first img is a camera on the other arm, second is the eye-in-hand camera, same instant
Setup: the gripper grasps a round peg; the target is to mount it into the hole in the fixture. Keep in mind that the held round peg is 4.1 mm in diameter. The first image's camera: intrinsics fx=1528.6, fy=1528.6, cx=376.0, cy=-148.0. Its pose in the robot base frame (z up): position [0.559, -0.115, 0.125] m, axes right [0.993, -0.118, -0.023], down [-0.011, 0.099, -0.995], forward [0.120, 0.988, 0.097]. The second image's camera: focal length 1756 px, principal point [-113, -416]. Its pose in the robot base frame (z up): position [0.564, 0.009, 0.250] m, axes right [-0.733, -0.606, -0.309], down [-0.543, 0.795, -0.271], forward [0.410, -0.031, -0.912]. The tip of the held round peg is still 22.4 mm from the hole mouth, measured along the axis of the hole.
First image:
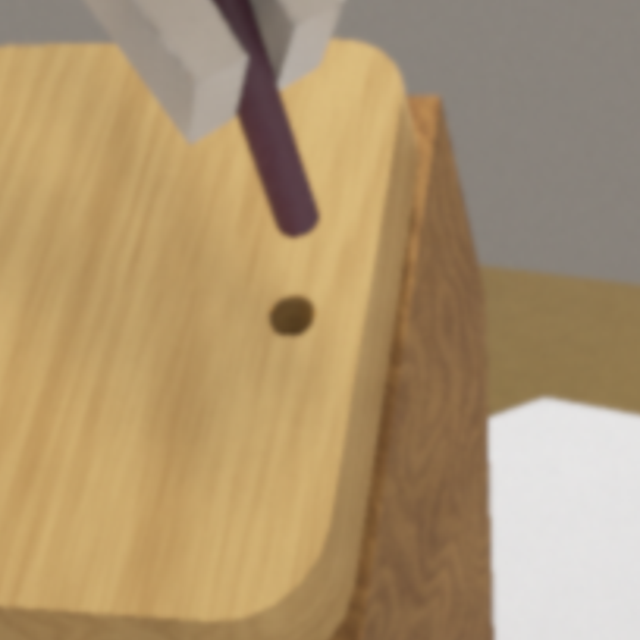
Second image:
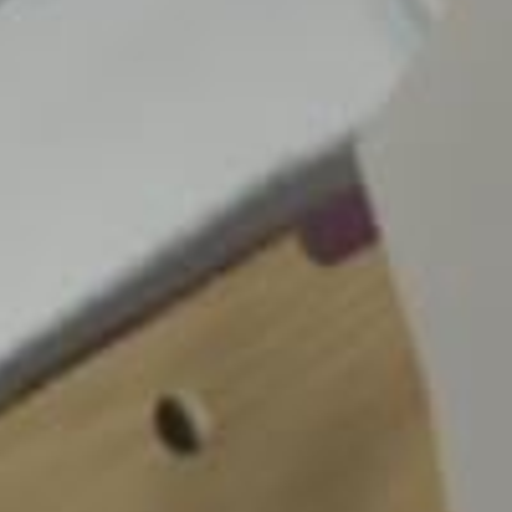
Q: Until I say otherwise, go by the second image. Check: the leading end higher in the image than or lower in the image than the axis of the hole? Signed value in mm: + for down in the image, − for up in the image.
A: -7

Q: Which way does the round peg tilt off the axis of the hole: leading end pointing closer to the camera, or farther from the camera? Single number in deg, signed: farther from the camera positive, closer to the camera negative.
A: 0.0

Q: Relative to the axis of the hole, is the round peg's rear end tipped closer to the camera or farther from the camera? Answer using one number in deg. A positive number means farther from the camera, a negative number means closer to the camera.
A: 0.0

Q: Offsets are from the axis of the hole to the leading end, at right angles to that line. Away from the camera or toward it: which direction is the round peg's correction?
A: Toward the camera.

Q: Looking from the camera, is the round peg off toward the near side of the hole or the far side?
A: Far side

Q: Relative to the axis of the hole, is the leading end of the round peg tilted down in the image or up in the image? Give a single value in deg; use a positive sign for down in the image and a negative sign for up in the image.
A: 0.0

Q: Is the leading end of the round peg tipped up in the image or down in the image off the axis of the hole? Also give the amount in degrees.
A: 0.0°

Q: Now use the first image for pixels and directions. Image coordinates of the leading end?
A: [297, 219]

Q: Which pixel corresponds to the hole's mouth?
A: [291, 316]

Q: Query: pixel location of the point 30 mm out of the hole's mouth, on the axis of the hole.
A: [221, 124]

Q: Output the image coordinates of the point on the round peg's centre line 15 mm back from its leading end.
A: [260, 108]

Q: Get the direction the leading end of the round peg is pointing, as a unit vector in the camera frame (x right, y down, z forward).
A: [0.18, 0.76, 0.62]

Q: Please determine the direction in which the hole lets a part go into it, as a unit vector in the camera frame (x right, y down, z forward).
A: [0.18, 0.76, 0.62]

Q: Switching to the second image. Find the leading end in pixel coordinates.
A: [321, 240]

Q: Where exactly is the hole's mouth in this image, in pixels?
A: [181, 423]

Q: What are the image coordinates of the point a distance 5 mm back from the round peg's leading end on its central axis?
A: [358, 218]

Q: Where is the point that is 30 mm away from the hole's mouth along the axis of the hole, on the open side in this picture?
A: [391, 316]

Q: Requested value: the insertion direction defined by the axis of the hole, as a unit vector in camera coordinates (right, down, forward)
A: [-0.37, 0.59, 0.72]

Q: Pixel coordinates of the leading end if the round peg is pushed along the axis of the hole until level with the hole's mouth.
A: [177, 325]

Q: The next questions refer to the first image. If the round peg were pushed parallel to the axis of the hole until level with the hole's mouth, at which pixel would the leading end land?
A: [345, 357]
